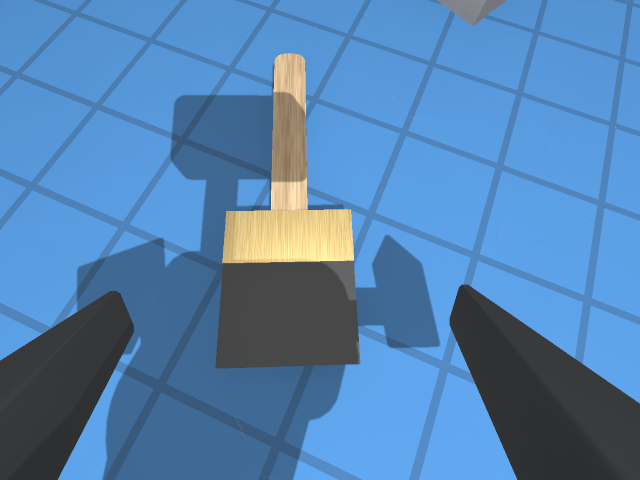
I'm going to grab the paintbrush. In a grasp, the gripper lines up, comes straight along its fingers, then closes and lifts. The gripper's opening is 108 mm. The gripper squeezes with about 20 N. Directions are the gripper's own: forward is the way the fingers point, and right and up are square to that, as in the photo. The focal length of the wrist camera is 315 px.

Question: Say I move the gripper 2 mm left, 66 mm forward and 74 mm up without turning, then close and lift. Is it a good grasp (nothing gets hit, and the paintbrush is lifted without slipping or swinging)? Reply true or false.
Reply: false

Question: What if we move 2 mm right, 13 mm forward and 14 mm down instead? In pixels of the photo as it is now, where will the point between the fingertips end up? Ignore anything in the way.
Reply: (300, 309)

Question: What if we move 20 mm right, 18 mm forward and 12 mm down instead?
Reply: (345, 295)
